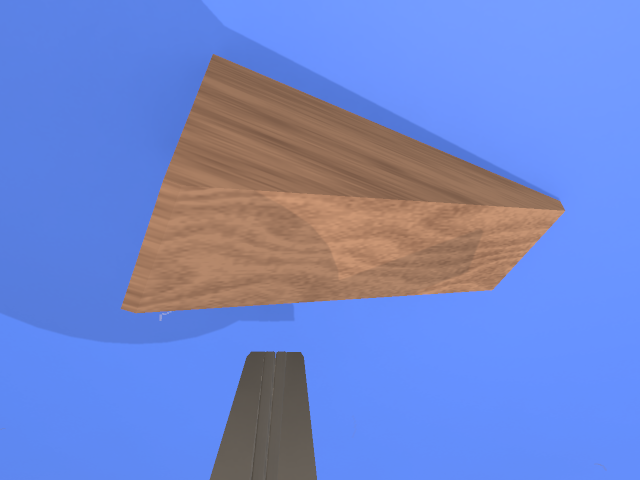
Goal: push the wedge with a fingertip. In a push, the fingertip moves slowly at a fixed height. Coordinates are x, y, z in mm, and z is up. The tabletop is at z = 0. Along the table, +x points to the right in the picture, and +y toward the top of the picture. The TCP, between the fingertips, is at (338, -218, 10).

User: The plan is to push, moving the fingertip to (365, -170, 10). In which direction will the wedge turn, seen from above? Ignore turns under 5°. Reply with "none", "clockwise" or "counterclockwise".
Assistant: counterclockwise
